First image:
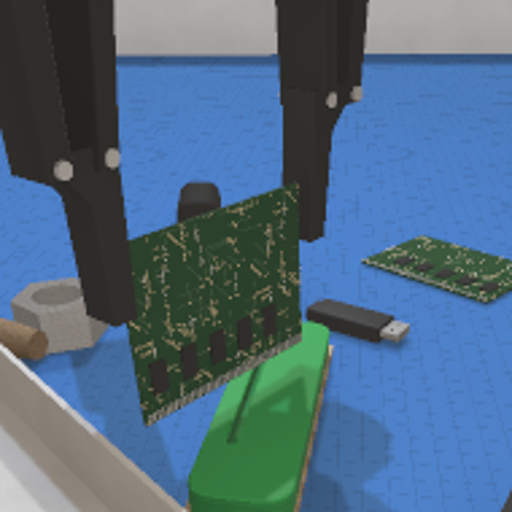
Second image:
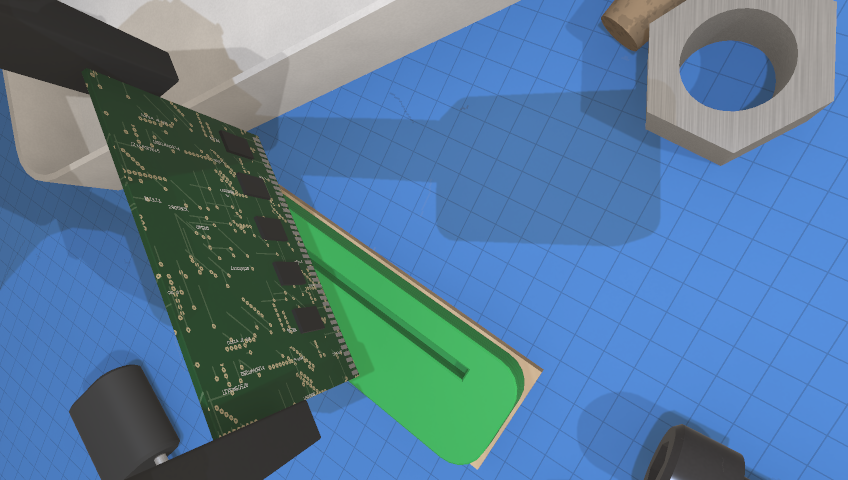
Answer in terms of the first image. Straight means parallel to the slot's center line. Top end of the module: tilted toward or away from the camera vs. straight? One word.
away
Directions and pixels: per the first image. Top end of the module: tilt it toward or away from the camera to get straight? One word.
toward
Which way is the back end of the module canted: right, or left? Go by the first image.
It's canted left.
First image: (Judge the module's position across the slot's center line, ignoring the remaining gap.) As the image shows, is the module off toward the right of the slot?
No
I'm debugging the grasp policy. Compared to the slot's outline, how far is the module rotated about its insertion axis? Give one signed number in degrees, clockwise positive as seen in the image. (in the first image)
31°
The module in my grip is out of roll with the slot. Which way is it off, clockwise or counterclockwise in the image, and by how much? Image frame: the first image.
Clockwise, by 31°.
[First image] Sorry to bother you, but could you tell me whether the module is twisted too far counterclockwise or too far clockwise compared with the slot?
Clockwise
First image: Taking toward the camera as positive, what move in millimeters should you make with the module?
-16 mm
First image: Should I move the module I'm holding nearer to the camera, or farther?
I should move it farther.
